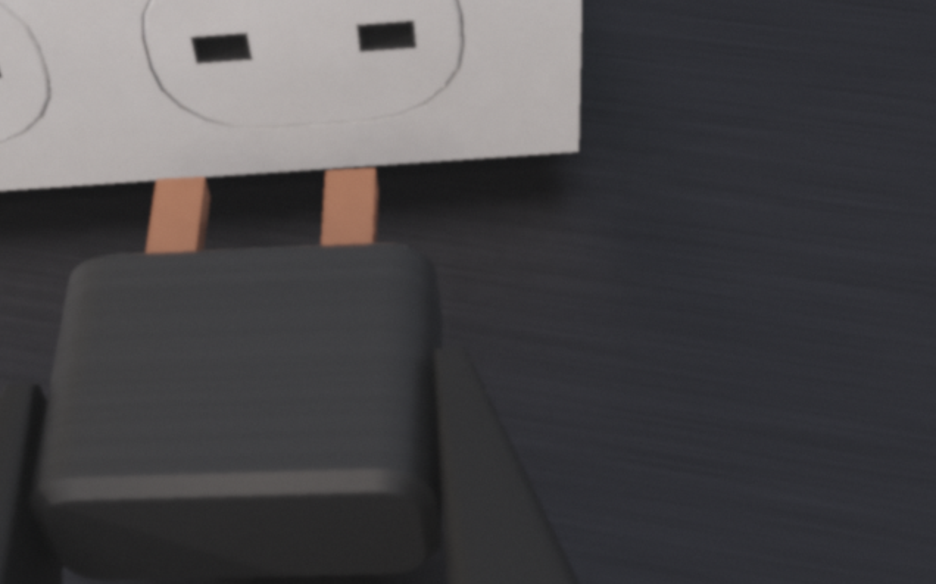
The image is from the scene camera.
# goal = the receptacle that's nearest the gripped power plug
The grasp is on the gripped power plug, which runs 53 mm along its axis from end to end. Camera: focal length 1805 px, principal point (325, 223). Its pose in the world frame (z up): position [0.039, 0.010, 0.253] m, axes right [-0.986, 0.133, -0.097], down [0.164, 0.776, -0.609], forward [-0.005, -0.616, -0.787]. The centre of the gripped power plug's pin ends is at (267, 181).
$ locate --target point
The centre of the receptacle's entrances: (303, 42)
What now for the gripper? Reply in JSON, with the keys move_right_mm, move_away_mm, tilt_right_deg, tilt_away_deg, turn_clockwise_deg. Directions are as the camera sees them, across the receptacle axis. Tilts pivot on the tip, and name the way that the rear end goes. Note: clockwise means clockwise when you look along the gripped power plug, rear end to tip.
{"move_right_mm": 4.6, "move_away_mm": -6.4, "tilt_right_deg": 3, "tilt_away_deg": 4, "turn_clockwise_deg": 1}
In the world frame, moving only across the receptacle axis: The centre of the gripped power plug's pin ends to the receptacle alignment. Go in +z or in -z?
+z
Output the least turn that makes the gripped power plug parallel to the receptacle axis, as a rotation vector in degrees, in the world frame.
[-4, 1, 3]
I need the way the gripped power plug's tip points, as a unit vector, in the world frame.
[-0.17, -0.98, -0.07]
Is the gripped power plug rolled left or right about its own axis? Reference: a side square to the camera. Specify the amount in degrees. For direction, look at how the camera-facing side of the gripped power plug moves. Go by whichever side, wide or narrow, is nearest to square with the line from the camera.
left, 11.7°
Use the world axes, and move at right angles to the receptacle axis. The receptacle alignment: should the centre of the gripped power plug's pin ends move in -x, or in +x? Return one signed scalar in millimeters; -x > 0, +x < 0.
+5.3
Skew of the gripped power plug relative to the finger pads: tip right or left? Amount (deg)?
right, 3.3°
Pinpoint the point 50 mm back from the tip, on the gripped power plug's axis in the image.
(237, 512)
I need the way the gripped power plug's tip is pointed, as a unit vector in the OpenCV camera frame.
[0.05, -0.75, 0.66]
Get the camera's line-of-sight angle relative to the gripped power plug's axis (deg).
47.4°
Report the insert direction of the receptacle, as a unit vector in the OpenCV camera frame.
[-0.01, -0.79, 0.61]
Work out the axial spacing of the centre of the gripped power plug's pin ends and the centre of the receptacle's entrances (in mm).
18.5 mm
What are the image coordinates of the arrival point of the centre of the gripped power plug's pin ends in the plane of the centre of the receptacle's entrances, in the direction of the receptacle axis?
(269, 74)
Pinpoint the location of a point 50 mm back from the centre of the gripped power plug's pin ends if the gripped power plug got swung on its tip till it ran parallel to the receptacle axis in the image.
(262, 527)
